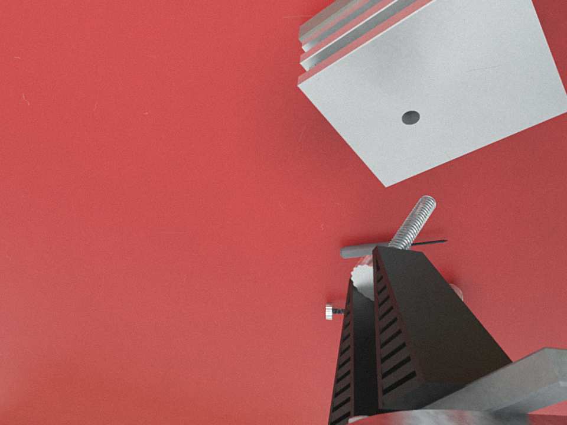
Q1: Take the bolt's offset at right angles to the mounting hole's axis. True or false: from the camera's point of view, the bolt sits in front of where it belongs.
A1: False
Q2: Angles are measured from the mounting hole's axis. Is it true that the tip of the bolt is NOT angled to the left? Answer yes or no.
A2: yes
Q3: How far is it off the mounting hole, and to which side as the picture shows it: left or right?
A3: 1 mm to the right
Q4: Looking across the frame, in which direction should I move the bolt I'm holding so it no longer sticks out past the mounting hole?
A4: To the left.
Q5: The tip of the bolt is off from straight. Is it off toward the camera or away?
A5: away
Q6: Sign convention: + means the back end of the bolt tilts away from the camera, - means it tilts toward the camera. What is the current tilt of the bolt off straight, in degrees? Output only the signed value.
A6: -19
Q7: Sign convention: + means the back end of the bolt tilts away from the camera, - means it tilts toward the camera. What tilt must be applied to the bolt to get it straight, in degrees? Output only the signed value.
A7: +19
